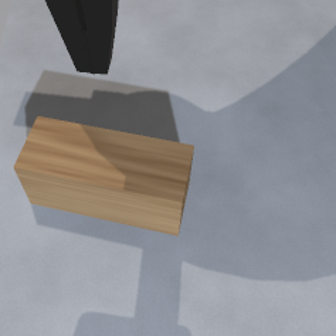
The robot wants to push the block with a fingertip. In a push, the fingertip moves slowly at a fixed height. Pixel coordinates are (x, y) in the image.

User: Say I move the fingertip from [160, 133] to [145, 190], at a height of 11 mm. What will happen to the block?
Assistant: It slides, and turns clockwise by about 25° (seen from above).
